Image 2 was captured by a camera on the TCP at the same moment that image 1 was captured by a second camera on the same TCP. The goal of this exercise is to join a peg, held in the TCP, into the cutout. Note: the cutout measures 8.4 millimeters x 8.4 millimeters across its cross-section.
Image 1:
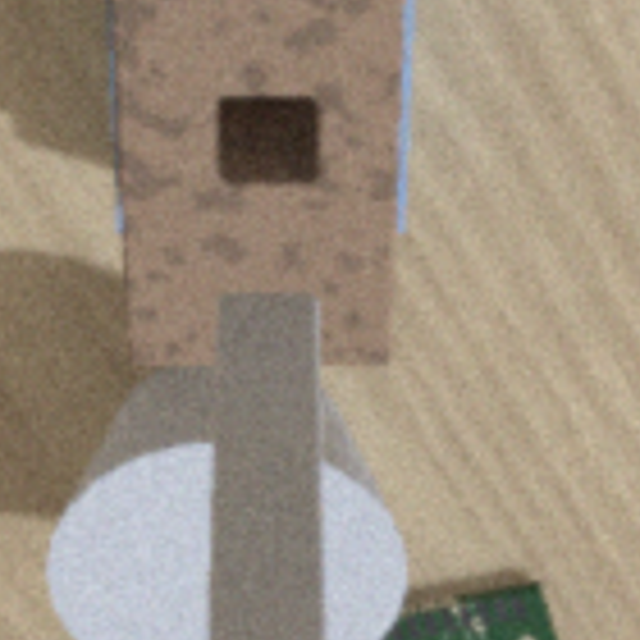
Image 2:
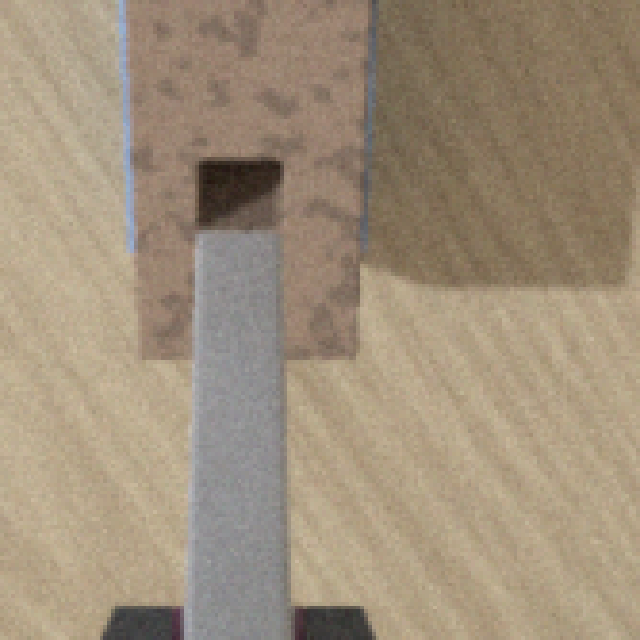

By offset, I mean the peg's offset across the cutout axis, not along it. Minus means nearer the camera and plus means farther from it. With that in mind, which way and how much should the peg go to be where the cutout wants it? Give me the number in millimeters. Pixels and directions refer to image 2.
+5 mm

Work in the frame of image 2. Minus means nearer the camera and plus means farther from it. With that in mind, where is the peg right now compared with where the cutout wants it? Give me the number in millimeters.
-5 mm

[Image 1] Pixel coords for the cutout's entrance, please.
(267, 141)

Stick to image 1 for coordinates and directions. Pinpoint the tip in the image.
(267, 332)

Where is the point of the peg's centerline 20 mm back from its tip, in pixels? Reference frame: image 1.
(267, 513)

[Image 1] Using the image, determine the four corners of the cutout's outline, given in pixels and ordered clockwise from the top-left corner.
(213, 97), (320, 97), (318, 184), (215, 184)

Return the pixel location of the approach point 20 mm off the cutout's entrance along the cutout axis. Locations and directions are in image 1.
(266, 295)

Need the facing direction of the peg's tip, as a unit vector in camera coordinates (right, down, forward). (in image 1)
[0.00, -0.64, 0.77]

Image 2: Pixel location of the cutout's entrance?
(241, 196)

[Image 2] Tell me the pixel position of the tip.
(239, 267)

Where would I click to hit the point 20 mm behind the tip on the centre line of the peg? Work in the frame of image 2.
(239, 409)

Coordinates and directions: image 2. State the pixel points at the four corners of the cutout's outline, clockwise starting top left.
(197, 159), (284, 159), (283, 231), (199, 231)

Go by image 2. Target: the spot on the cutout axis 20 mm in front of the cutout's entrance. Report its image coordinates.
(241, 319)

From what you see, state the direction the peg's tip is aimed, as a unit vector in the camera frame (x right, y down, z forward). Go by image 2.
[0.00, -0.60, 0.80]

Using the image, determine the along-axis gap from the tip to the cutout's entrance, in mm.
19

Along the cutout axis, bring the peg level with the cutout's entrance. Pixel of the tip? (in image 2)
(240, 155)

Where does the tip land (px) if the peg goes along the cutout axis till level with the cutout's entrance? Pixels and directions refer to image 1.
(268, 190)
